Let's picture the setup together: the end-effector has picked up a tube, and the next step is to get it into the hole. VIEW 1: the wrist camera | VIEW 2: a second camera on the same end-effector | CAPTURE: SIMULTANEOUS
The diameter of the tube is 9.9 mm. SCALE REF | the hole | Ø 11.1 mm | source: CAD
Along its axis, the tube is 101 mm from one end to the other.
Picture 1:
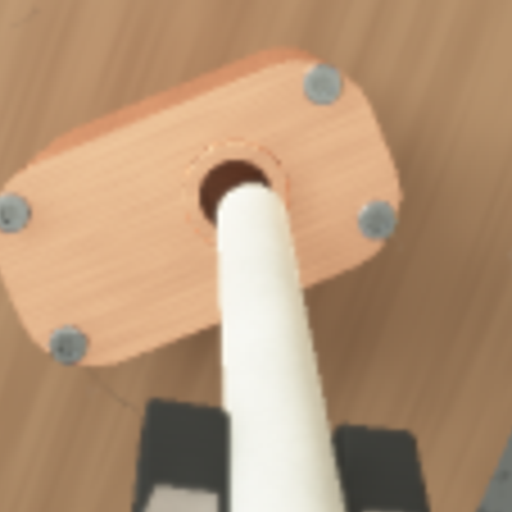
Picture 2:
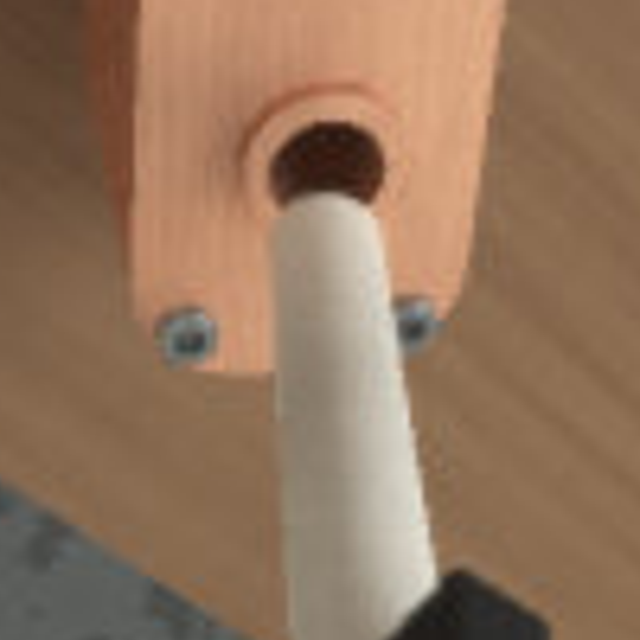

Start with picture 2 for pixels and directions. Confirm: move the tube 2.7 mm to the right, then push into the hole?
No. Swing the tube's back end 7° to the right and 6° away from the viewer, pivoting on its tip. Then make that move, and guide it straight in.
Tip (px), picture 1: (252,218)
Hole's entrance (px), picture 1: (235,196)
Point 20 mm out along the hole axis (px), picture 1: (237,219)
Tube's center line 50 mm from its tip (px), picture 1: (270,379)
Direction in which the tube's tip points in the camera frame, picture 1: [-0.02, -0.18, 0.98]
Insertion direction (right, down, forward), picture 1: [-0.01, -0.02, 1.00]
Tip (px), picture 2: (324,243)
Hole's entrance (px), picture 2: (327,173)
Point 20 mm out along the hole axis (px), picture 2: (376,289)
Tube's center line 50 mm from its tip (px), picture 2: (363,604)
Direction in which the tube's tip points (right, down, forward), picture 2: [-0.14, -0.56, 0.82]
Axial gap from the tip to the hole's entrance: 10.0 mm
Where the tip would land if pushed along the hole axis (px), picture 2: (302,188)
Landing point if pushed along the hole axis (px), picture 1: (250,206)

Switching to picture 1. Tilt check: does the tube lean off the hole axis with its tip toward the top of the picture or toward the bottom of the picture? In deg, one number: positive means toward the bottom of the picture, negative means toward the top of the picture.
-10

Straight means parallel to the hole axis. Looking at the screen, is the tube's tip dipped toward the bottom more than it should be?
No
